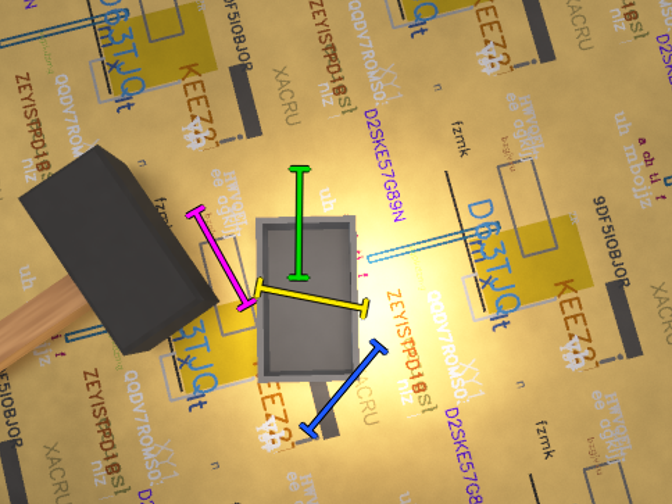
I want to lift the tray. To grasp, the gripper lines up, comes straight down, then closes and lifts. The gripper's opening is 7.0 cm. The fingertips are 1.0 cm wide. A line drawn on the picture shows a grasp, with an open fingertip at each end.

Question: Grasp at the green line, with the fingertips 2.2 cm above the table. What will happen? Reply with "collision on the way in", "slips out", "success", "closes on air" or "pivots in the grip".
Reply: success
